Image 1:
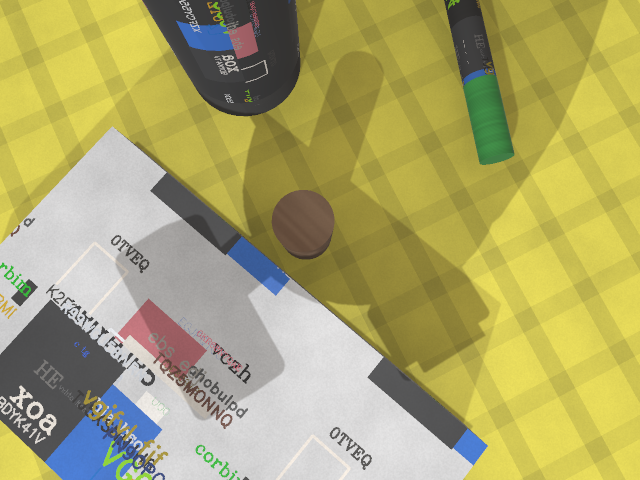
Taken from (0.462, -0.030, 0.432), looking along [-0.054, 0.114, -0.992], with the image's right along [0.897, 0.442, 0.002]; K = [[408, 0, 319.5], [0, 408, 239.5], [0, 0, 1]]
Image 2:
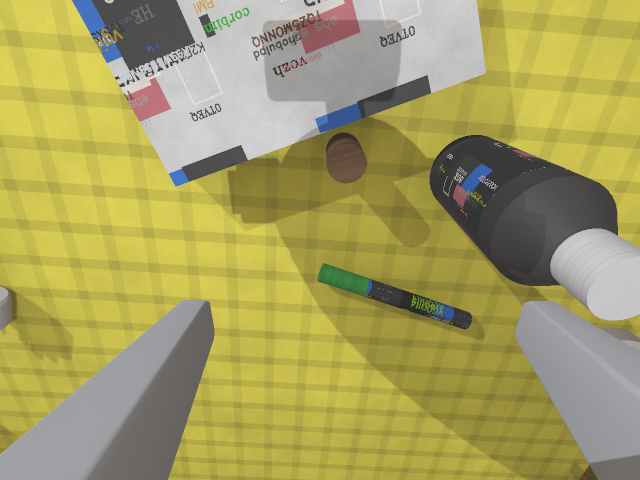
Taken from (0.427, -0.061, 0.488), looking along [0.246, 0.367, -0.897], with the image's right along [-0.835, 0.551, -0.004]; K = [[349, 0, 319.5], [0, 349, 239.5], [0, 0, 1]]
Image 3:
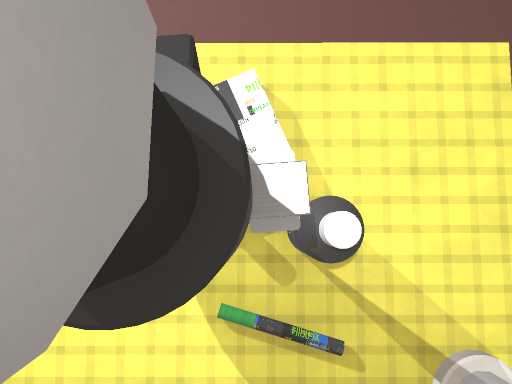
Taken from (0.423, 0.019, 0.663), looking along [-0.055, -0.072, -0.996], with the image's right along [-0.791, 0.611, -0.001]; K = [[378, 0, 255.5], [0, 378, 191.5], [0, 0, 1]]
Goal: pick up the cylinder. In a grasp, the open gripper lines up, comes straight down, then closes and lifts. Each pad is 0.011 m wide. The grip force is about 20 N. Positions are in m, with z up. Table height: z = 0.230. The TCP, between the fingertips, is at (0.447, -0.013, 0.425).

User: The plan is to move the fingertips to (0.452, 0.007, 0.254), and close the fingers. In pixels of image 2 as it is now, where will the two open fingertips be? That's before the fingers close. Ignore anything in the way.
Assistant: (295, 182) and (395, 182)

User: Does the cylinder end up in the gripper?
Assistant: No.
